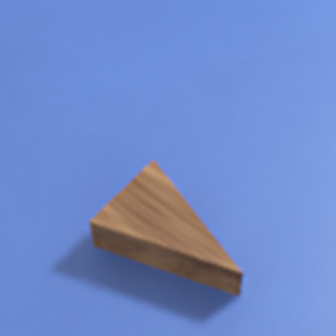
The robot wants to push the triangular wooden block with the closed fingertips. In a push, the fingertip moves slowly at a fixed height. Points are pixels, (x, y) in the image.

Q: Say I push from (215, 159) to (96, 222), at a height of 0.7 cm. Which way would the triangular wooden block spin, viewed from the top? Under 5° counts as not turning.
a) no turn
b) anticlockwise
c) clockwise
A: b
